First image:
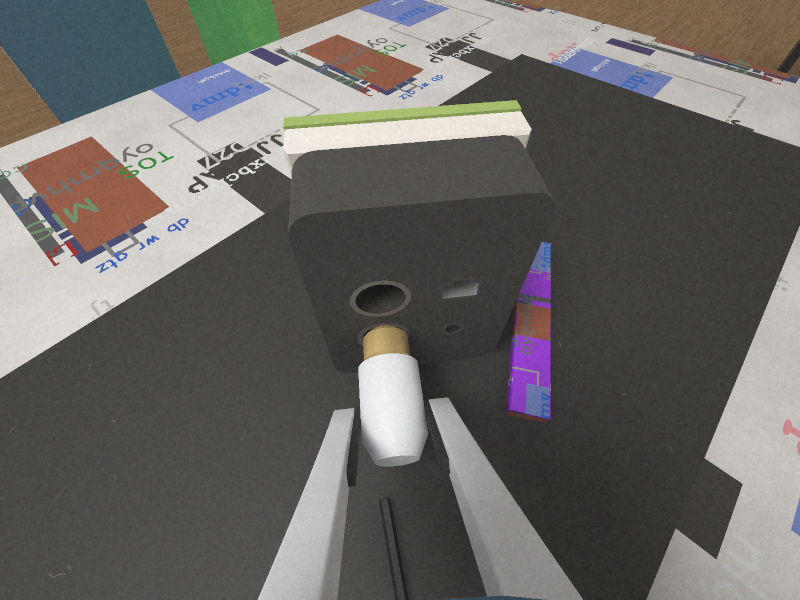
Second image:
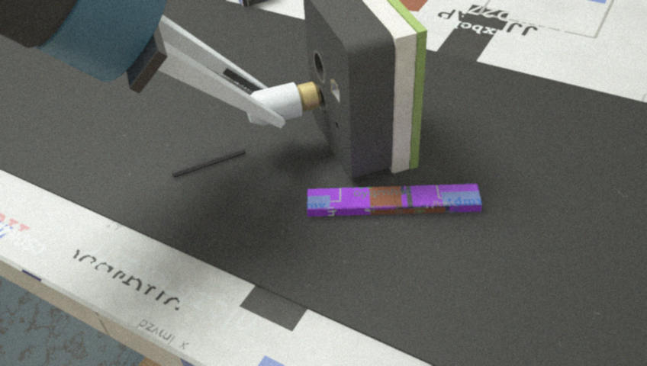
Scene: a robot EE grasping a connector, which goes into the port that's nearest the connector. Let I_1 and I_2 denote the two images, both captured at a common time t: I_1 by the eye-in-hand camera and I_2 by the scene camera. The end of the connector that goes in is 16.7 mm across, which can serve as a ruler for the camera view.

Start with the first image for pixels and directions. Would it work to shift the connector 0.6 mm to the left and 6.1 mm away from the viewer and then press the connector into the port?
Yes. It's already straight, so go ahead.
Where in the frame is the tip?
(384, 333)
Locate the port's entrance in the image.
(383, 336)
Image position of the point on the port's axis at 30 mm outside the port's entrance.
(392, 411)
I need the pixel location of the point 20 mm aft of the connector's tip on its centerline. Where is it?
(389, 383)
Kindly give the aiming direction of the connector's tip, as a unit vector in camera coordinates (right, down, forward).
[-0.11, -0.81, 0.57]
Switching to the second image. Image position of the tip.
(318, 94)
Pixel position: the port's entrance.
(321, 100)
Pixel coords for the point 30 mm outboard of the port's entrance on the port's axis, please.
(276, 112)
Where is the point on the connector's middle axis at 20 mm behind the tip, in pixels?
(287, 101)
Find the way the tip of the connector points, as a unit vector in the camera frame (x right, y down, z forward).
[0.95, -0.26, 0.20]
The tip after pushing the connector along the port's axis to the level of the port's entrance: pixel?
(321, 93)
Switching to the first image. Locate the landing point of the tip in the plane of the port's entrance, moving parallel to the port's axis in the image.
(384, 328)
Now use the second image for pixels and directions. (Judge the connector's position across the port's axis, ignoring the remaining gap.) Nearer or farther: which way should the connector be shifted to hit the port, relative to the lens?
Farther
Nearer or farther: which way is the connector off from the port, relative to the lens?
Nearer
